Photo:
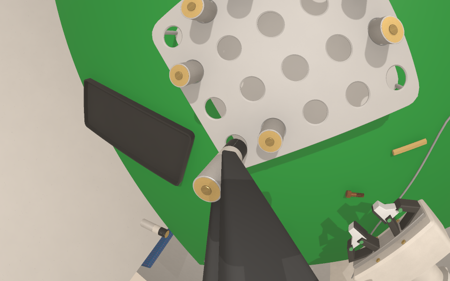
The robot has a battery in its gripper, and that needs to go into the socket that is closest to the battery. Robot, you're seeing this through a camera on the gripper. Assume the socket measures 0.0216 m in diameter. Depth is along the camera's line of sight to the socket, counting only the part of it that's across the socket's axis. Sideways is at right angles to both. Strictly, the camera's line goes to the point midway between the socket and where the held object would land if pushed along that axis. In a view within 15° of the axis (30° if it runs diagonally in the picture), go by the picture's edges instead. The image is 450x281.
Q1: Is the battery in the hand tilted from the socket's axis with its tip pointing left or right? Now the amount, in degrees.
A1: right, 2 deg
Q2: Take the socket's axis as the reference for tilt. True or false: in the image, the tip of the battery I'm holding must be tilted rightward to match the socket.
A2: False
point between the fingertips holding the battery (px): x=224, y=163
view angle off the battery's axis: 28 deg
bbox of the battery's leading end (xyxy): [226, 138, 247, 158]
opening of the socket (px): x=235, y=145
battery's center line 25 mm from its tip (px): x=228, y=160
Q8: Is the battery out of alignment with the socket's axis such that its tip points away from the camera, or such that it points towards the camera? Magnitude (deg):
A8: away, 4 deg
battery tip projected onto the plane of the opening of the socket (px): x=239, y=144
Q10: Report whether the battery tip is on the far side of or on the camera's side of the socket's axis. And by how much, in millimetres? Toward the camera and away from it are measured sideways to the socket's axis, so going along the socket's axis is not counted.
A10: camera's side, 2.9 mm
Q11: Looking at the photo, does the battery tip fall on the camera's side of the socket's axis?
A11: yes
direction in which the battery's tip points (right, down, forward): [0.33, -0.35, 0.88]
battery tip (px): x=236, y=148
